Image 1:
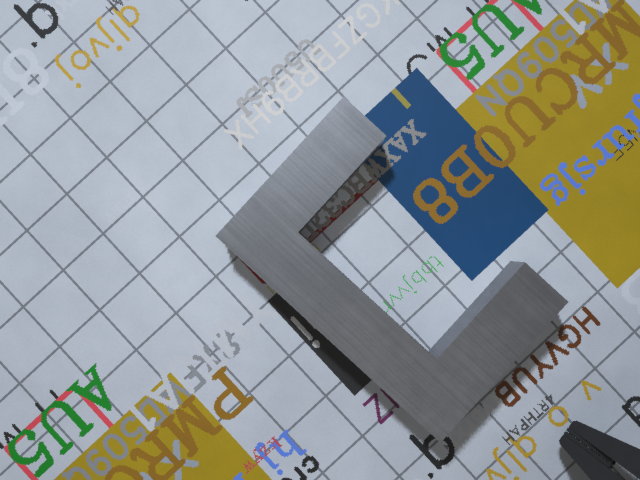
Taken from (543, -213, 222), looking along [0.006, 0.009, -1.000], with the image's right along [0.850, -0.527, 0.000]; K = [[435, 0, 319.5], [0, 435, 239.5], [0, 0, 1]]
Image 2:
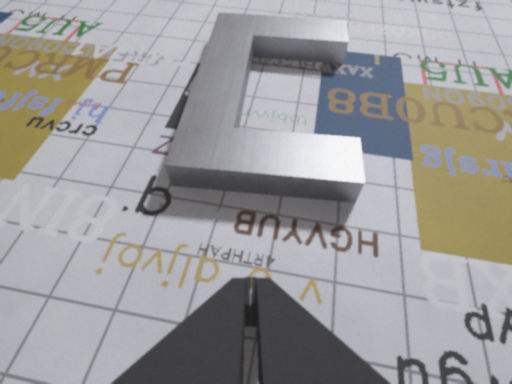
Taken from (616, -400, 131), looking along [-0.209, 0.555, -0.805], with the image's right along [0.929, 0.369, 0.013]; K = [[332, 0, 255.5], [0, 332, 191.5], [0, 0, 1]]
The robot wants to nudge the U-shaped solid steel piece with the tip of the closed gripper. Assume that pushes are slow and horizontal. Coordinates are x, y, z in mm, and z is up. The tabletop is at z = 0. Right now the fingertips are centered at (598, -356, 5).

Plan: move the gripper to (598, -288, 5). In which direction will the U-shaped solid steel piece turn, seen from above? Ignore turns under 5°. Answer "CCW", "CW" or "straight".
CCW
